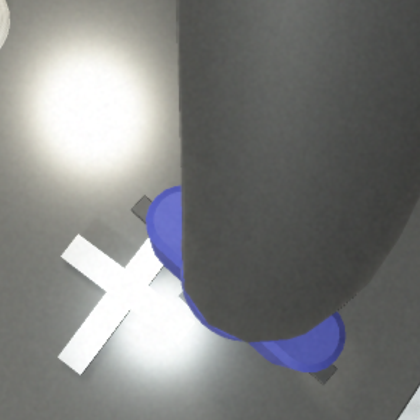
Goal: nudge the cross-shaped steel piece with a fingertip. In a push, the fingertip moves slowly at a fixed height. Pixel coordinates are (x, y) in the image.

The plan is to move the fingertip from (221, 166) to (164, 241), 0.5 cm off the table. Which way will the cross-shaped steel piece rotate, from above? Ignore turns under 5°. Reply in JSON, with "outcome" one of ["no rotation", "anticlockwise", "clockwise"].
{"outcome": "no rotation"}
